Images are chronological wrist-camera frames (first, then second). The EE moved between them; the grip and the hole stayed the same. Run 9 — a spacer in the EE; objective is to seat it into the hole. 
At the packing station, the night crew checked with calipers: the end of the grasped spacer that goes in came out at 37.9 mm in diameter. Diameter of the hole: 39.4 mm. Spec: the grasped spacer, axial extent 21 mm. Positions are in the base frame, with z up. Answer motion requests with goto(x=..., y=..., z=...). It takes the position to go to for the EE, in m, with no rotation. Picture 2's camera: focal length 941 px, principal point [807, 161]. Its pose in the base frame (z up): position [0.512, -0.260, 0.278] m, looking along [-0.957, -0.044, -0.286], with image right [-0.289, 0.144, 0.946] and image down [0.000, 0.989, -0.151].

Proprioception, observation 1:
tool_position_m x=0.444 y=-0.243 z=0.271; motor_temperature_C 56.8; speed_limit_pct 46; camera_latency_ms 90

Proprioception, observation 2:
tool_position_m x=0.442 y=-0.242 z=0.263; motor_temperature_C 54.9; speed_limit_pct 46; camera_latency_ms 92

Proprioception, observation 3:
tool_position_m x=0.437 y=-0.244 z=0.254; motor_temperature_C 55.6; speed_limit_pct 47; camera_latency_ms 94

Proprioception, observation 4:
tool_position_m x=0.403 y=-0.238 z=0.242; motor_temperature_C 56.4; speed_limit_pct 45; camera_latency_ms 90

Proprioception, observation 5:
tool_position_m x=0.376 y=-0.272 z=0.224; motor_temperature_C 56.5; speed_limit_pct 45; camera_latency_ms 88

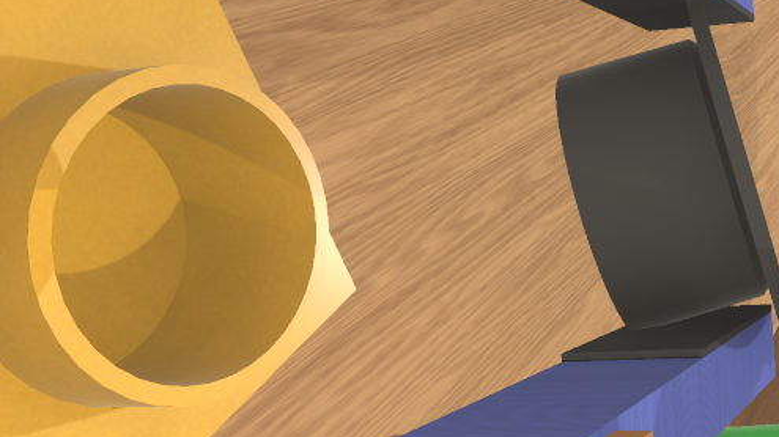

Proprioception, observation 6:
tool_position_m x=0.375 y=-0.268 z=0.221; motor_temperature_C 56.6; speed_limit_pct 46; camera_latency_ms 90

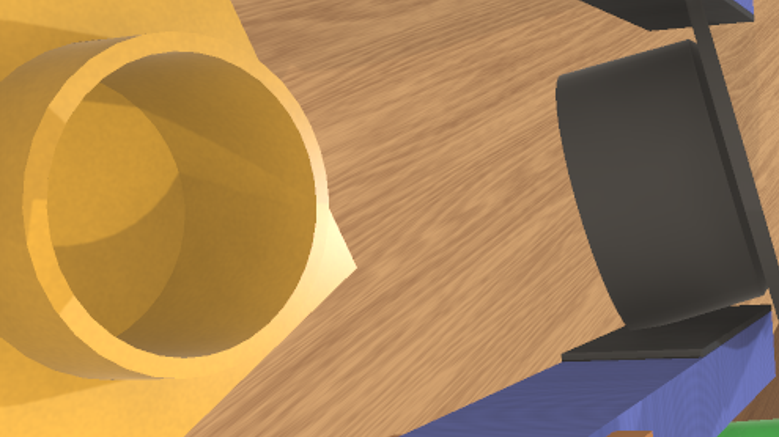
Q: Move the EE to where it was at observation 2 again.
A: goto(x=0.442, y=-0.242, z=0.263)
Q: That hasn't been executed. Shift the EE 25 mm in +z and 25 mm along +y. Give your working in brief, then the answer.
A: Now at x=0.375 y=-0.268 z=0.221
Move by x=0.000 y=0.025 z=0.025
x: 0.375 + 0.000 = 0.375
y: -0.268 + 0.025 = -0.243
z: 0.221 + 0.025 = 0.246
Final answer: goto(x=0.375, y=-0.243, z=0.246)
